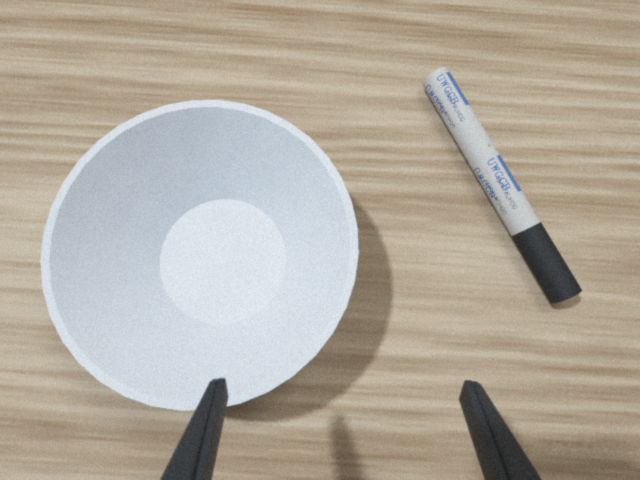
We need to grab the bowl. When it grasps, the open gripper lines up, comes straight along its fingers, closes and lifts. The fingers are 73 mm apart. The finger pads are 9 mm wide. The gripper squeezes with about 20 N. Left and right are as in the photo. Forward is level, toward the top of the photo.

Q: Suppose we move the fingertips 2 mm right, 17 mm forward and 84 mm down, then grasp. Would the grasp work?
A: No.
